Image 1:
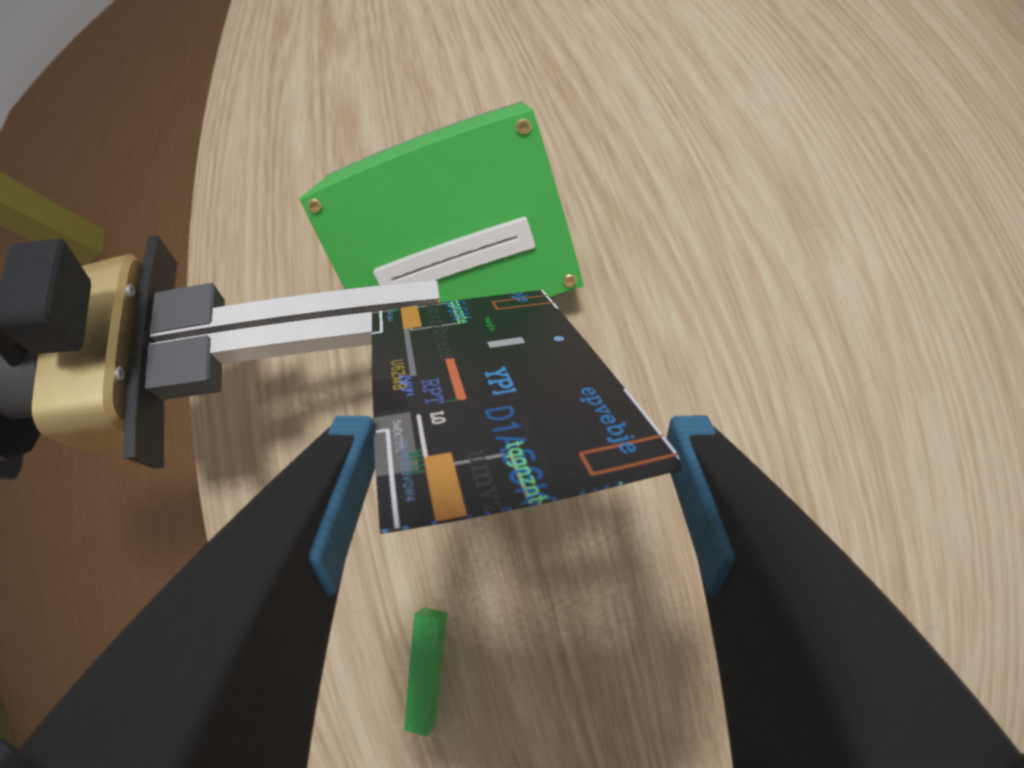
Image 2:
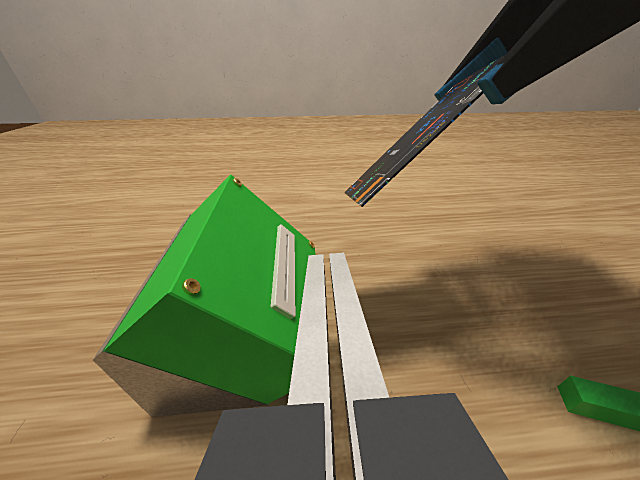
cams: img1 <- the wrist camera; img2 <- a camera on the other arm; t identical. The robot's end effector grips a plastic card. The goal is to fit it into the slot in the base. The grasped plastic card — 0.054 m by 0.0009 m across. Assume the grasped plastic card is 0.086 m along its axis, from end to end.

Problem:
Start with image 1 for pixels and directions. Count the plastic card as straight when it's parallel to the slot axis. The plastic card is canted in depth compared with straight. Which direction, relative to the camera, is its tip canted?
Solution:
Away from the camera
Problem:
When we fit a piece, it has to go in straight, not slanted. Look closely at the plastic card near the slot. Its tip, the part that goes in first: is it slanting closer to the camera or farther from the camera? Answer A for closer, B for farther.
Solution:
B
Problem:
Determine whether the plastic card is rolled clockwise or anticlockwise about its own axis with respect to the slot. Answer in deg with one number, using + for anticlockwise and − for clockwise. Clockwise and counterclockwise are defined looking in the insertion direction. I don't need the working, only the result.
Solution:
-17
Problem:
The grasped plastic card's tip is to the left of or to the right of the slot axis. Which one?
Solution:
right
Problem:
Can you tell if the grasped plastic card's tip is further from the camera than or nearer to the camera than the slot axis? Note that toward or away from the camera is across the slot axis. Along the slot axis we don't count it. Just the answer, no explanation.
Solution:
nearer
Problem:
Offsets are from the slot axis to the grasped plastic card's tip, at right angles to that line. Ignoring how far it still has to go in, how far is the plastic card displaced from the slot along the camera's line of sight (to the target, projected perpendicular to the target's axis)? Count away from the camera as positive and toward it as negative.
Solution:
-5.8 mm
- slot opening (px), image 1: (452, 258)
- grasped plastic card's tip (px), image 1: (458, 300)
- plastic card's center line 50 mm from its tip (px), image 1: (494, 386)
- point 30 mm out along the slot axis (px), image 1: (449, 290)
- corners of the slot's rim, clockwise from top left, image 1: (393, 278), (514, 236), (515, 239), (394, 280)
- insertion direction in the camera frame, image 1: [-0.07, -0.59, 0.80]
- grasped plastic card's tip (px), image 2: (351, 198)
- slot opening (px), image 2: (287, 262)
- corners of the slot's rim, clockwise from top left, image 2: (287, 235), (288, 236), (287, 299), (285, 298)
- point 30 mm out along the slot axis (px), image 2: (328, 231)
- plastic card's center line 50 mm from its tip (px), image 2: (429, 123)
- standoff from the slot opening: 49.4 mm
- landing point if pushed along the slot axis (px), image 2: (282, 252)
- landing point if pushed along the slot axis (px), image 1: (461, 245)
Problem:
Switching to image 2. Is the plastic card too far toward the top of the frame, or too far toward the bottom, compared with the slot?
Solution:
Too far toward the top
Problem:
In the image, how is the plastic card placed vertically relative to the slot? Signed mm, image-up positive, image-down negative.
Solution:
+6.1 mm
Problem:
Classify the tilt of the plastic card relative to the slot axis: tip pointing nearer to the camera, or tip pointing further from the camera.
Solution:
nearer
